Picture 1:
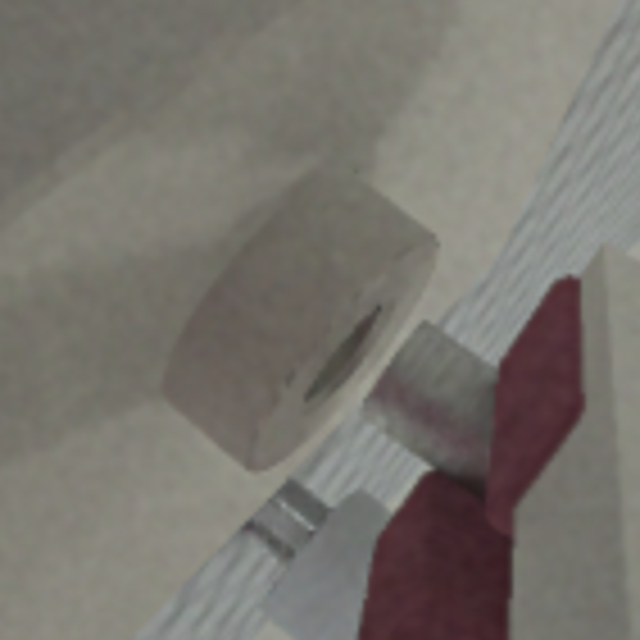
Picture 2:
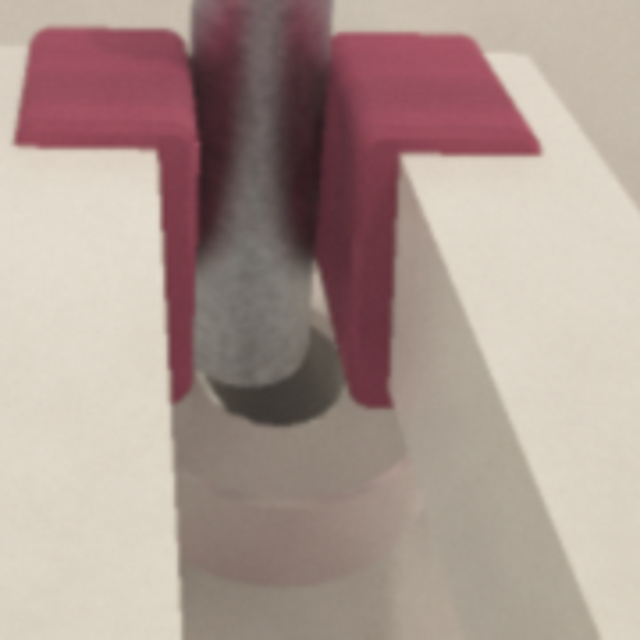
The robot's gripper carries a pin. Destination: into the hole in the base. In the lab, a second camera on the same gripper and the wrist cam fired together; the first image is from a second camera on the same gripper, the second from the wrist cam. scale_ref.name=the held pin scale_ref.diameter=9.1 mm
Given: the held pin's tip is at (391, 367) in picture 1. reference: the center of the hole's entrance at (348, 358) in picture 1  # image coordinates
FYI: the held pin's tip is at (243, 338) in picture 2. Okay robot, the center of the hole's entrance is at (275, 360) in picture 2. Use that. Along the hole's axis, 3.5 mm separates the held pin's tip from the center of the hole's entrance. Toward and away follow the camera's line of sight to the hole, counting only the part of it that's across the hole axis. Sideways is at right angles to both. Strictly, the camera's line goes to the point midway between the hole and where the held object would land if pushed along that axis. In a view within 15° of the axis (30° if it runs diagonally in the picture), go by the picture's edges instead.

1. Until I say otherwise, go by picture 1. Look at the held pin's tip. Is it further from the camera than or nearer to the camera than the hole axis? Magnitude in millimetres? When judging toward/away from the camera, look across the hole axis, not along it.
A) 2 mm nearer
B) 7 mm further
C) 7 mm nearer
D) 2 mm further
A
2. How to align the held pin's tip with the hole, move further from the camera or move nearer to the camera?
Further
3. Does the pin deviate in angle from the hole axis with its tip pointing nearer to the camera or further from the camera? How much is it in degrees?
4.6 degrees nearer
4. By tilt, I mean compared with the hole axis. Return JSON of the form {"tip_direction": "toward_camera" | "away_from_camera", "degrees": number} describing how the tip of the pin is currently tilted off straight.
{"tip_direction": "toward_camera", "degrees": 4.6}
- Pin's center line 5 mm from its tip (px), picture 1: (445, 404)
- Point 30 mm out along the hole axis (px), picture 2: (303, 36)
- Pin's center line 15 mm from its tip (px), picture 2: (253, 168)
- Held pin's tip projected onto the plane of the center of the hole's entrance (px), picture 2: (241, 372)
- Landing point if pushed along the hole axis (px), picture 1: (356, 339)
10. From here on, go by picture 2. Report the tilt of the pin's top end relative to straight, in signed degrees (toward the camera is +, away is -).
-5.4°
